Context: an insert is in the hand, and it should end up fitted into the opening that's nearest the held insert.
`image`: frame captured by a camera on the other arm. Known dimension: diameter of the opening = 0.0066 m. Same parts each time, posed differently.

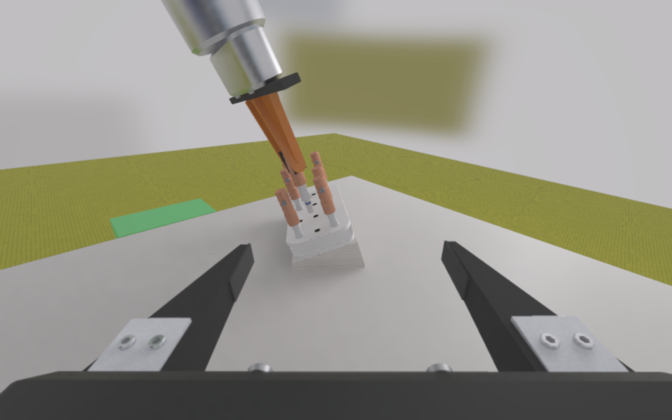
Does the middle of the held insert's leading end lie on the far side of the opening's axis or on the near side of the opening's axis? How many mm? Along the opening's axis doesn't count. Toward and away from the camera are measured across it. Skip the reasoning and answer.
near side, 0.5 mm
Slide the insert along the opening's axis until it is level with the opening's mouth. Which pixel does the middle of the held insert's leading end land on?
[318, 230]
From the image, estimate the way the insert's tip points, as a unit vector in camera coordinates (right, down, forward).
[0.28, 0.85, 0.45]

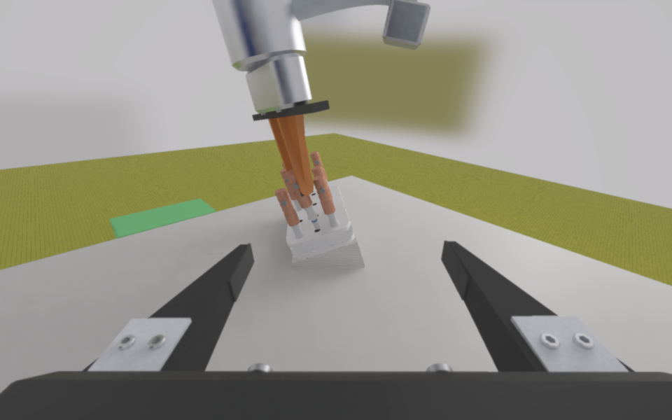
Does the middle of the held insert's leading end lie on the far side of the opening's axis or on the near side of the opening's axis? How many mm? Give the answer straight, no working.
far side, 1.8 mm
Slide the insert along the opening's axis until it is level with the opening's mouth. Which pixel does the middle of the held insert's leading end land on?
[318, 229]
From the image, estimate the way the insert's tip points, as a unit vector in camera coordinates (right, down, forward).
[0.31, 0.75, 0.59]

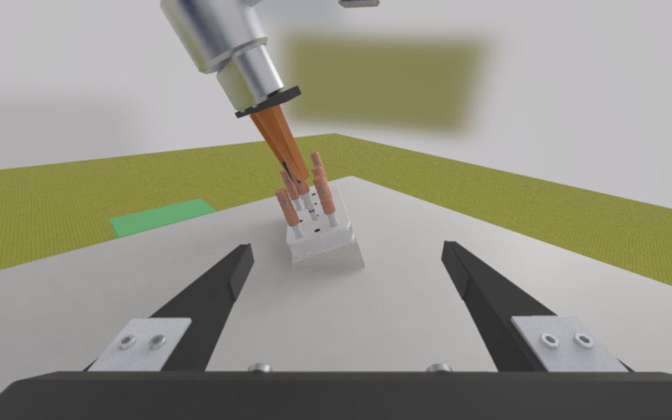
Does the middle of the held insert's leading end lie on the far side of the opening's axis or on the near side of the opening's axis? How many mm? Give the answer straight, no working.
far side, 0.9 mm
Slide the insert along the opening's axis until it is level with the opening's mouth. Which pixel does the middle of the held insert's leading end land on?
[319, 229]
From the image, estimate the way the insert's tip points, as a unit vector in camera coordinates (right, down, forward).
[0.31, 0.86, 0.41]

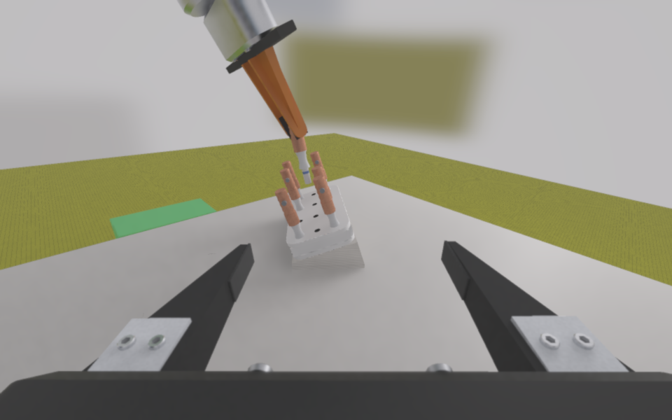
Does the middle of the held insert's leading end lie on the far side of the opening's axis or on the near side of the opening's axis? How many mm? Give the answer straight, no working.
far side, 4.5 mm
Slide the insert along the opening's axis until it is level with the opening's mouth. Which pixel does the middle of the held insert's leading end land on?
[324, 225]
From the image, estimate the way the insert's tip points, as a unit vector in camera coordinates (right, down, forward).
[0.19, 0.91, 0.38]

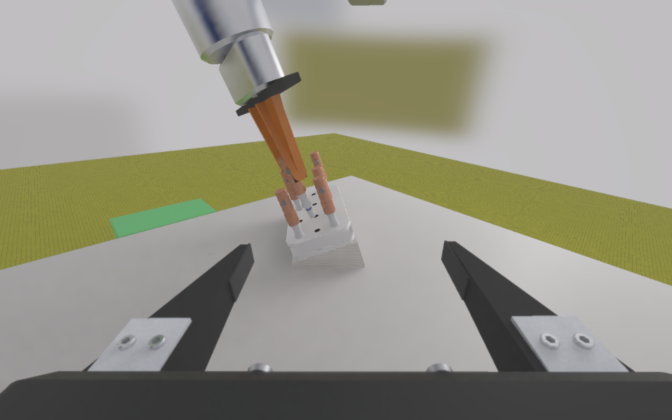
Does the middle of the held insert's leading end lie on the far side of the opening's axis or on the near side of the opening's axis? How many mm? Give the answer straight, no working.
far side, 1.5 mm
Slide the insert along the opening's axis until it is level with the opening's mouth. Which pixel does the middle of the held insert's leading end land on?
[317, 229]
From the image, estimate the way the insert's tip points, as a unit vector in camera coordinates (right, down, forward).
[0.32, 0.75, 0.58]

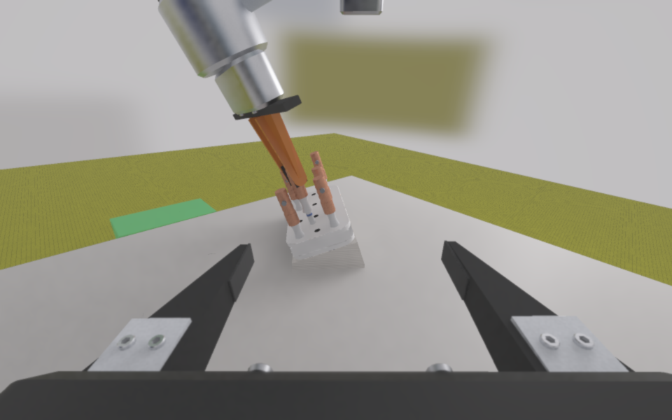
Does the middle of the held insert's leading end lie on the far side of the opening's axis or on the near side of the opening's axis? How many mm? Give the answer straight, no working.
far side, 2.0 mm
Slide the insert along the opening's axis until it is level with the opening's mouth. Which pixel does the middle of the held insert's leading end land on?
[315, 230]
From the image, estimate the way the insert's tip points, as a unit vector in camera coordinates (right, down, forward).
[0.29, 0.85, 0.44]

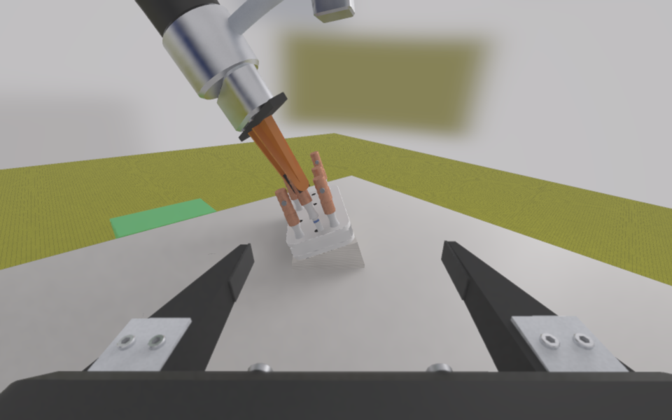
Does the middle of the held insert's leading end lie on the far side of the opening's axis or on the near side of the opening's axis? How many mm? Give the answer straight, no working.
near side, 7.6 mm
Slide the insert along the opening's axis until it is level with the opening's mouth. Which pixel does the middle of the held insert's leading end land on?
[321, 232]
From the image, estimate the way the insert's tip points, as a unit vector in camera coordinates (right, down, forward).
[0.42, 0.87, 0.26]

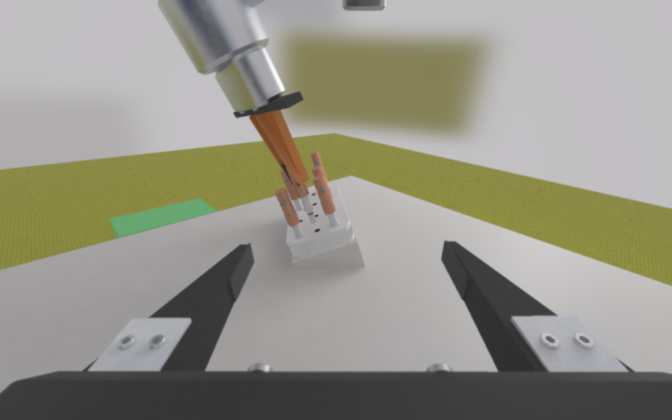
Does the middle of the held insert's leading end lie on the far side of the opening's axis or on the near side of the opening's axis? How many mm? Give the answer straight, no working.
0.0 mm
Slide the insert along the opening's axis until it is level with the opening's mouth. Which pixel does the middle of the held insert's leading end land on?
[317, 230]
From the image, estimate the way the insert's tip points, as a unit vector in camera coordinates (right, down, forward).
[0.29, 0.85, 0.44]
